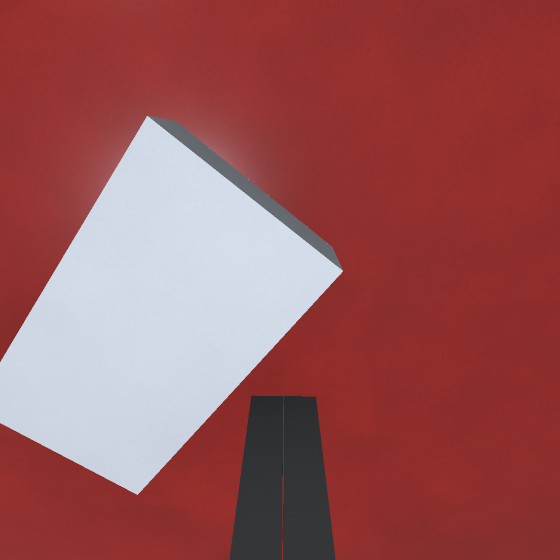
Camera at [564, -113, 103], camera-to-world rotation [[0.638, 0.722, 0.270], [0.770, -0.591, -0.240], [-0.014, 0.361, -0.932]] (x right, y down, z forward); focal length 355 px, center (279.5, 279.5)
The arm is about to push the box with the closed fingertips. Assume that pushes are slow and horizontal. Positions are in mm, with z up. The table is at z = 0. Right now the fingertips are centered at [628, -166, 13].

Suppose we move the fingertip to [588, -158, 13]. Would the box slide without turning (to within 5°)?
No
